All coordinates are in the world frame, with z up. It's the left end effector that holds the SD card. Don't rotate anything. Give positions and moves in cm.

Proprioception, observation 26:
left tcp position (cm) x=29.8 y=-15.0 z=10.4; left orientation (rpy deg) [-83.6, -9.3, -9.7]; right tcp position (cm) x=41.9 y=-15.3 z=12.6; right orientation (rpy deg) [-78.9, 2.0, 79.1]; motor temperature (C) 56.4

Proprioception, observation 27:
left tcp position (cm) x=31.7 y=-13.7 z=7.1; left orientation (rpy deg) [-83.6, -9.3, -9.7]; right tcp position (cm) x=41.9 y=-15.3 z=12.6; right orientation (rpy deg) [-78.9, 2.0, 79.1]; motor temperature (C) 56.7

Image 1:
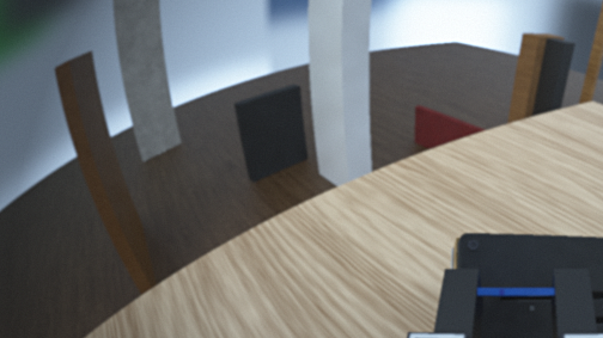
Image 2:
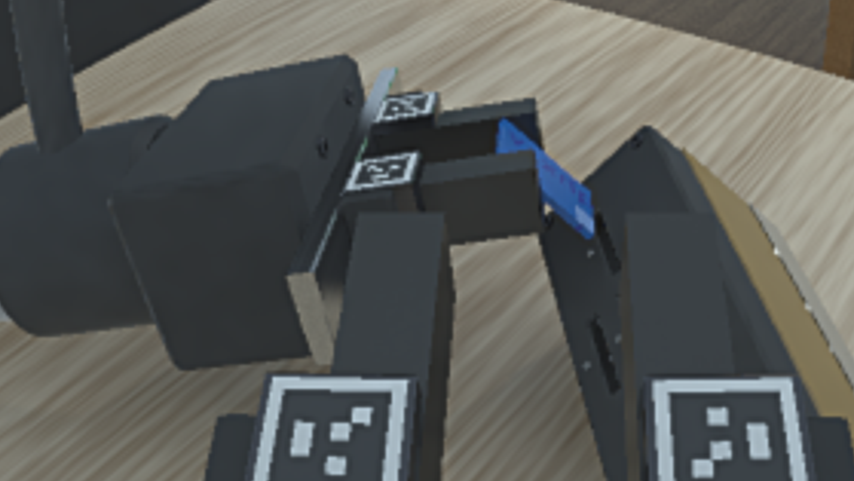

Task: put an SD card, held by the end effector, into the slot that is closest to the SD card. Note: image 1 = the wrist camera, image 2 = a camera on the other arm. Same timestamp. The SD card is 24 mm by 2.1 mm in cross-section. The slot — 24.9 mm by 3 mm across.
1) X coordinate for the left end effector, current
31.7 cm
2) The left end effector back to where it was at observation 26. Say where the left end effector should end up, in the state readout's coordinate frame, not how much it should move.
x=29.8 y=-15.0 z=10.4
